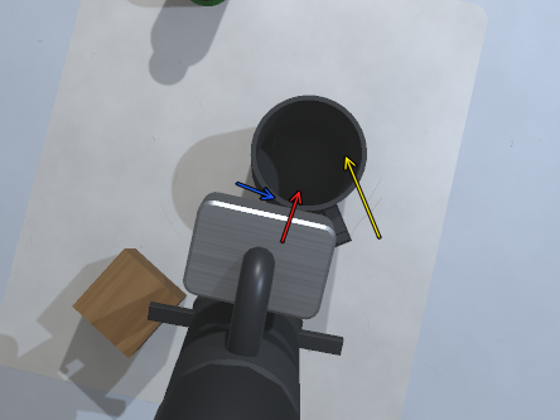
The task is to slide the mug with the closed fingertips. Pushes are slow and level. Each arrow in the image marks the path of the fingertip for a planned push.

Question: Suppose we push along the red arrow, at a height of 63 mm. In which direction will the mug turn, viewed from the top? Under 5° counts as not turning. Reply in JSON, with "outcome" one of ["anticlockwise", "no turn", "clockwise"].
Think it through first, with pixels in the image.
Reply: The push goes from (282, 241) to (298, 192).
In the image, it goes mostly up.
The center of mass is at (306, 169).
The push's line passes through the center of mass.
Pushing up, through the center of mass, slides it with almost no turn.
Answer: {"outcome": "no turn"}
